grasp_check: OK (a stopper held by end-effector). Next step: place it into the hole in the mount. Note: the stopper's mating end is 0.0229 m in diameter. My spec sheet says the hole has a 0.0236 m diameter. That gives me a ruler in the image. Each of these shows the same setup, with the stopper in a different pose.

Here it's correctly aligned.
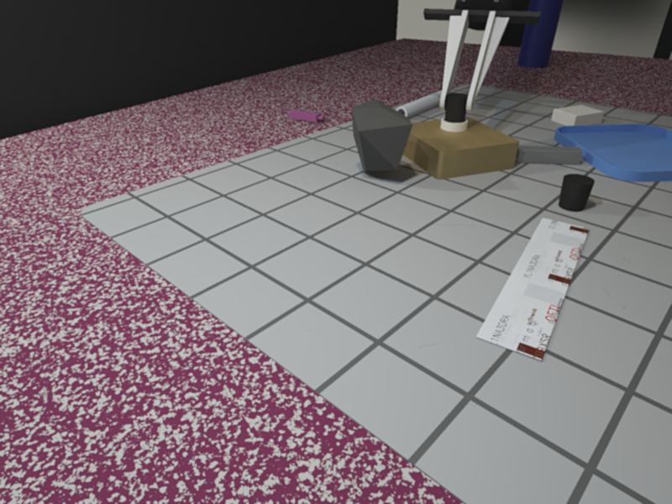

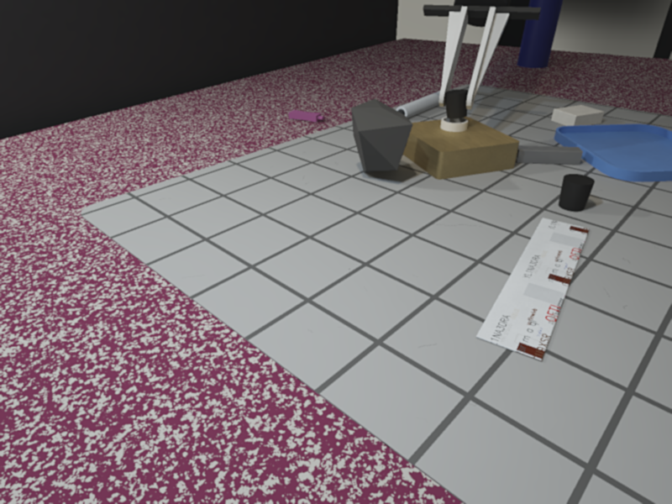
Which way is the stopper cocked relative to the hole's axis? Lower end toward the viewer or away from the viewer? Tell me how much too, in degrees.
1° toward
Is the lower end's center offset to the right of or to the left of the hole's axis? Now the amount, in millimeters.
2 mm right
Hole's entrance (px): (454, 120)

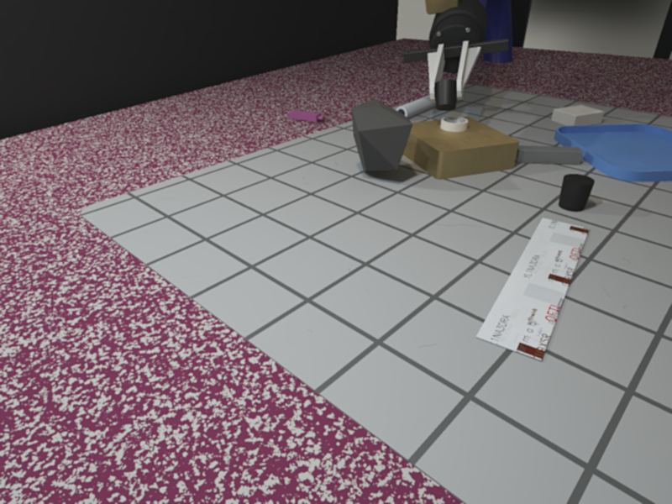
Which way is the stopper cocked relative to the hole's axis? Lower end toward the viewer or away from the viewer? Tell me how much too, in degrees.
33° toward
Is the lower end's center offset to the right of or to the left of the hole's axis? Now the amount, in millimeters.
11 mm left
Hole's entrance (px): (454, 120)

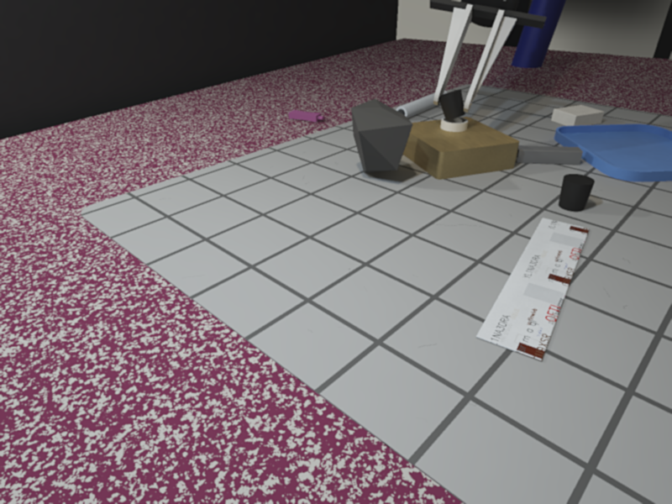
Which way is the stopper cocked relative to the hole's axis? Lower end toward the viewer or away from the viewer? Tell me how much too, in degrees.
8° toward
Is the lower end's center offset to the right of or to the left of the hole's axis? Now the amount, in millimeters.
0 mm
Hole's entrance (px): (454, 120)
